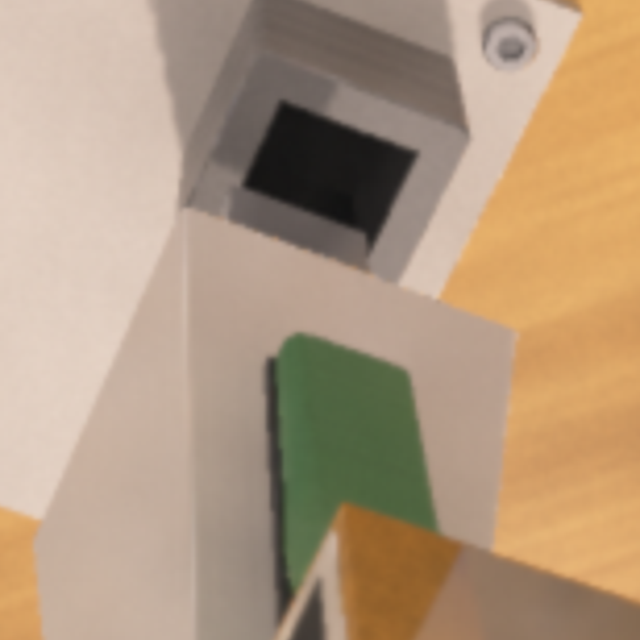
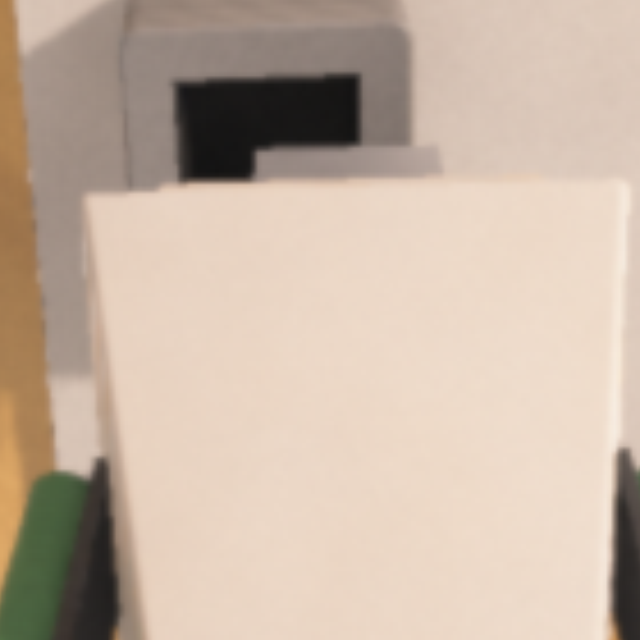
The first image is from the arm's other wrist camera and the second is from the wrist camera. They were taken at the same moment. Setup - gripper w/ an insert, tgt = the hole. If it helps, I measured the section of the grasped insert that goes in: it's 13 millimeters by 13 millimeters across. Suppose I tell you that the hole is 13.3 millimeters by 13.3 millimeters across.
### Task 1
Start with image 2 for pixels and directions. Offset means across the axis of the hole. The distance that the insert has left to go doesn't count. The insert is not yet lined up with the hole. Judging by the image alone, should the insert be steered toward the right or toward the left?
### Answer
Toward the left
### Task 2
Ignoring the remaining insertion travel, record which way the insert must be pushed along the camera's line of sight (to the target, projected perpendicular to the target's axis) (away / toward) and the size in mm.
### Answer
Toward, 2.8 mm
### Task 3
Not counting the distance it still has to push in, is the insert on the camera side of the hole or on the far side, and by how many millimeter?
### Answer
On the far side, 2.8 mm.
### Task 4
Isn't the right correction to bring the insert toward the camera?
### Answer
Yes
